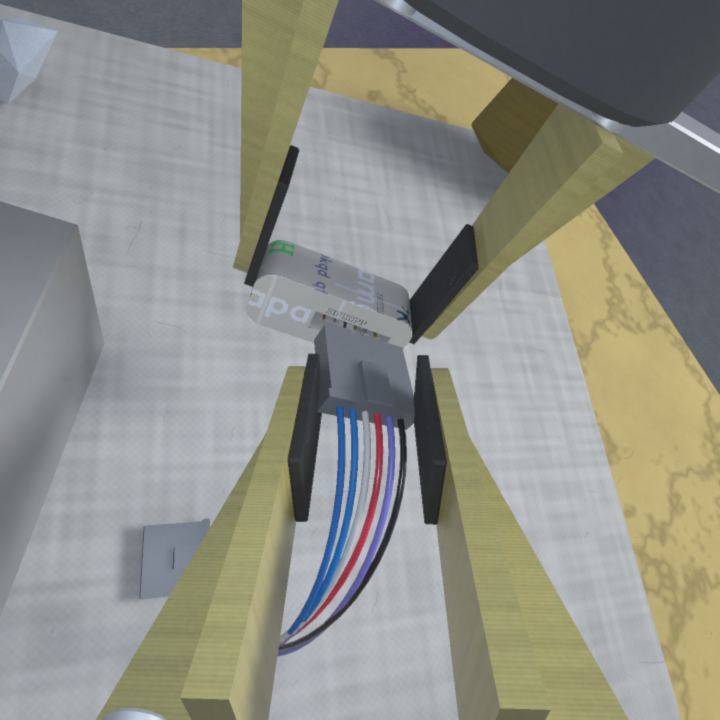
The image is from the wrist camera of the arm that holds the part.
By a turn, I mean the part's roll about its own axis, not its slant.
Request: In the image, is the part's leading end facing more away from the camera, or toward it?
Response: Away

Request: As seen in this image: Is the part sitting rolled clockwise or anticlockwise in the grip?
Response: Clockwise

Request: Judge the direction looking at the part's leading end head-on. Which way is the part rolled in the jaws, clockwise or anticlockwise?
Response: Anticlockwise
